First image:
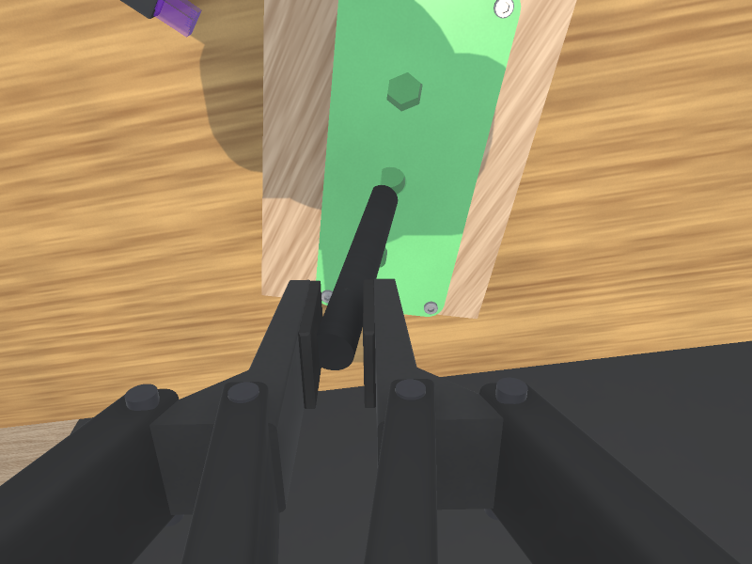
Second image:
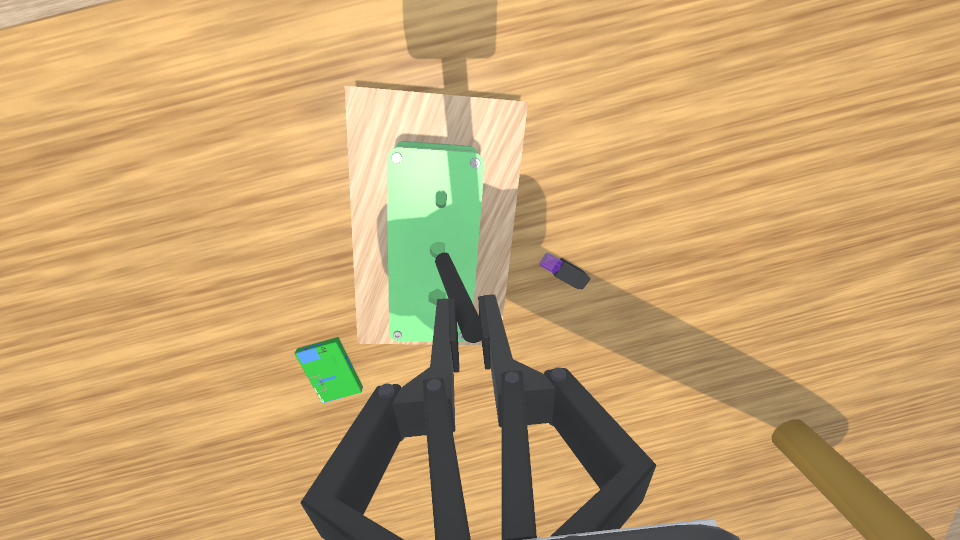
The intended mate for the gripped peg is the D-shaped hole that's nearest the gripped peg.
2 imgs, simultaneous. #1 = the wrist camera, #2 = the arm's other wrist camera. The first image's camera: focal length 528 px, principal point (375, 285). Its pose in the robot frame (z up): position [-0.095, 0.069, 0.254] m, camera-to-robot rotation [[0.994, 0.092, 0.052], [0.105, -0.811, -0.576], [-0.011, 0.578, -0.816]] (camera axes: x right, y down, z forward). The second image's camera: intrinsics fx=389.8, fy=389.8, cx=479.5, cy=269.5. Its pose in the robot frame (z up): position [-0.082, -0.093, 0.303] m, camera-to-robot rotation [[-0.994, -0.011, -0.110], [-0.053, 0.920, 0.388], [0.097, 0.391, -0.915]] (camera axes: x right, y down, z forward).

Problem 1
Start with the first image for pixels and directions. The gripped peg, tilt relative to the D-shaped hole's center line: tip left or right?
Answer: Right
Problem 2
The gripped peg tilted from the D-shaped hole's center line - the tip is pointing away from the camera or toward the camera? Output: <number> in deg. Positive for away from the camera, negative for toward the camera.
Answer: +1.0
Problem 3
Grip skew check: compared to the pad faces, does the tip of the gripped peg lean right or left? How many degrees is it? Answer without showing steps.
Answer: Right, 9.9°
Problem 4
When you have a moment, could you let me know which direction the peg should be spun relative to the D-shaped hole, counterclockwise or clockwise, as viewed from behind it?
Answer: Clockwise
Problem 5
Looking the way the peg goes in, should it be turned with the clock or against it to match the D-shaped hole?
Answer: With it
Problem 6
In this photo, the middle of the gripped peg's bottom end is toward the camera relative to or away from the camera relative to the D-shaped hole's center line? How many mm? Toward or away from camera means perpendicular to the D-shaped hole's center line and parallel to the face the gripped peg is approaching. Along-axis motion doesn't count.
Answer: Toward, 0.9 mm
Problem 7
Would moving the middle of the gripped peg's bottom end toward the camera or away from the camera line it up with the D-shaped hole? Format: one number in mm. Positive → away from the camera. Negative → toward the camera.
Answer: +0.9
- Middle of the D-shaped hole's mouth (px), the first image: (390, 182)
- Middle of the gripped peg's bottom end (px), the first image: (382, 199)
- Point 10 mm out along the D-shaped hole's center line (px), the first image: (390, 194)
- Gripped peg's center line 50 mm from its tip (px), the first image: (354, 282)
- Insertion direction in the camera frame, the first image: [0.01, -0.58, 0.82]
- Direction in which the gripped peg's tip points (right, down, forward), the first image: [0.16, -0.56, 0.81]
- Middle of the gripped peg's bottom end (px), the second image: (444, 260)
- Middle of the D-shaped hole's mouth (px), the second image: (439, 250)
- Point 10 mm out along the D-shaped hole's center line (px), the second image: (439, 256)
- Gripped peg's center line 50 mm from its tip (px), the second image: (461, 300)
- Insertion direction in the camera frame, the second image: [-0.10, -0.39, 0.92]
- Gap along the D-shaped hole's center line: 15.6 mm
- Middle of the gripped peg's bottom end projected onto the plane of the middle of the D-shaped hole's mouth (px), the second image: (443, 251)
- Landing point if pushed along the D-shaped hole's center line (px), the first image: (382, 180)
